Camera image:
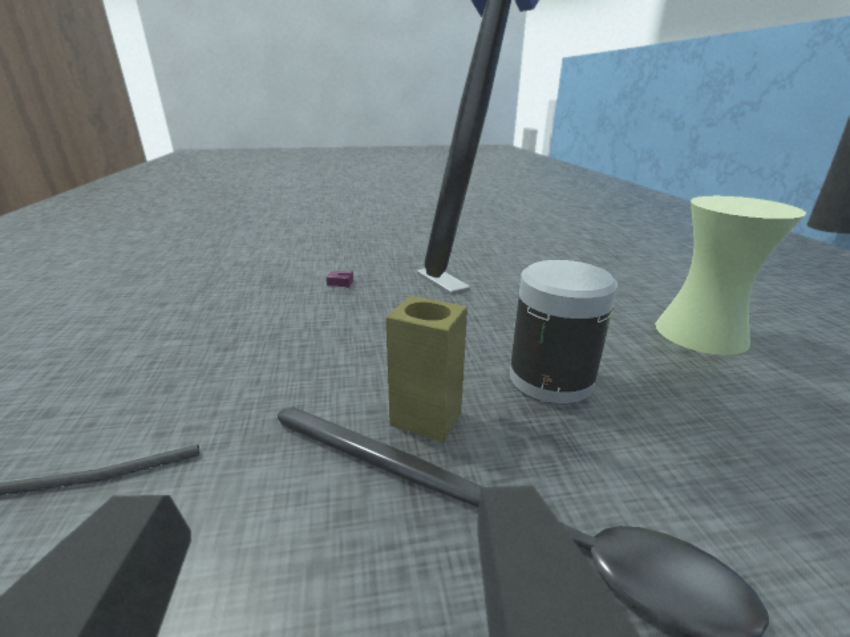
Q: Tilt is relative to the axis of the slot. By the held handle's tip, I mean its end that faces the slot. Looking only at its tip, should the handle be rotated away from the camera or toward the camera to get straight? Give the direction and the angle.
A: Toward the camera, 5°
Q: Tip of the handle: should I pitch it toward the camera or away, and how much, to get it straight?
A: Toward, 5°
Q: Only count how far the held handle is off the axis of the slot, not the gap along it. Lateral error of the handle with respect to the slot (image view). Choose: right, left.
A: Right
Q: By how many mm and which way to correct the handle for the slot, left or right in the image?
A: 2 mm left
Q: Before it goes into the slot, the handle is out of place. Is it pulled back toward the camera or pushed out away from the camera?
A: Pushed out
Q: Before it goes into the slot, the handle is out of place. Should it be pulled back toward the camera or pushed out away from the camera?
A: Pulled back
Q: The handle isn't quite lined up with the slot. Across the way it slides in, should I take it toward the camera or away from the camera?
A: toward
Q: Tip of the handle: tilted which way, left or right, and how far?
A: 11° to the left
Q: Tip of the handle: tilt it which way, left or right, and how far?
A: 11° to the right
